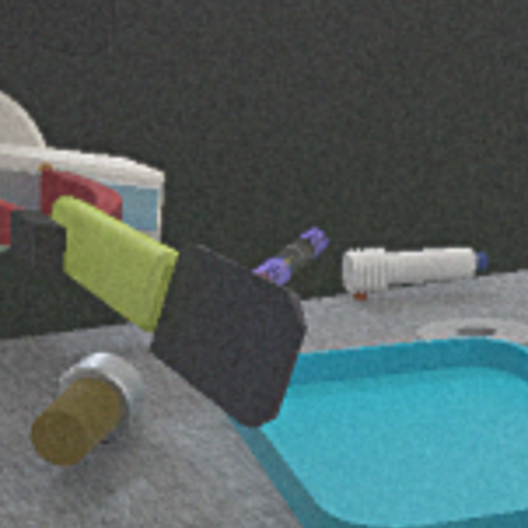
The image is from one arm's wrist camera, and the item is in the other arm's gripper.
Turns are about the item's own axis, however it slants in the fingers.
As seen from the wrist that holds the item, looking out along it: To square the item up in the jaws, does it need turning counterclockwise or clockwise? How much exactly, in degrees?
Clockwise, 12°
